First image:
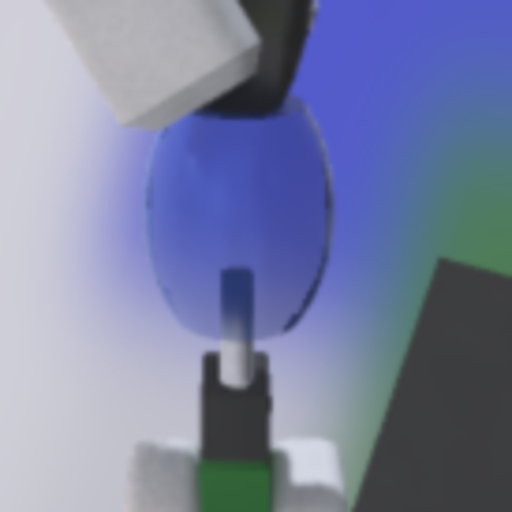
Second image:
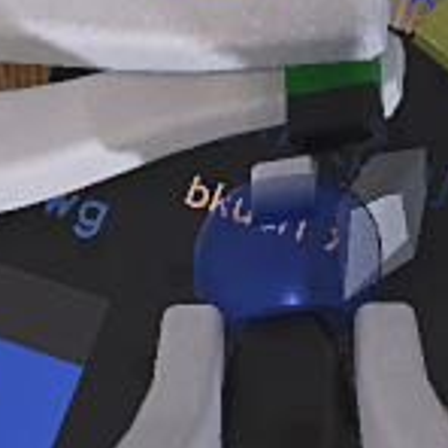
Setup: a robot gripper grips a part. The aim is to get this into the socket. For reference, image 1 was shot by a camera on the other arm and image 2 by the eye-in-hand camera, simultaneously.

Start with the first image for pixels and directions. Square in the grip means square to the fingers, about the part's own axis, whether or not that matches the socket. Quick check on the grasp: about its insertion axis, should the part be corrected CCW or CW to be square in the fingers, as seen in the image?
CW

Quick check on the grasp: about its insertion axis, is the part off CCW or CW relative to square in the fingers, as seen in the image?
CCW

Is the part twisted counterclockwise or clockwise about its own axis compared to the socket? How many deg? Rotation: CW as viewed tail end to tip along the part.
0°

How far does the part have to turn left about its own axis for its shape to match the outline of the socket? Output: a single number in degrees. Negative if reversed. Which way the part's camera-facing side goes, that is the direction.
0

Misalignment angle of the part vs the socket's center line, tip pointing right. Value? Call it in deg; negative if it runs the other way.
0

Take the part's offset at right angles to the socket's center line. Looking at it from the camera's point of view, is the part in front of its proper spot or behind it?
front
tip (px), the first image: (236, 369)
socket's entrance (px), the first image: (235, 371)
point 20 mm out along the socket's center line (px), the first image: (235, 174)
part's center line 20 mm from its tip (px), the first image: (238, 162)
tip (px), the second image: (284, 165)
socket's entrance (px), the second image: (337, 139)
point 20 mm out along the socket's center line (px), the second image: (344, 260)
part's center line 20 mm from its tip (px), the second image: (287, 289)
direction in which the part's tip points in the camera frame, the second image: [-0.03, -0.78, 0.62]
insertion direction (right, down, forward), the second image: [-0.02, -0.78, 0.63]
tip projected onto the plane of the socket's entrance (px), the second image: (283, 148)
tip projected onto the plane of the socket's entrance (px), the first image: (236, 399)
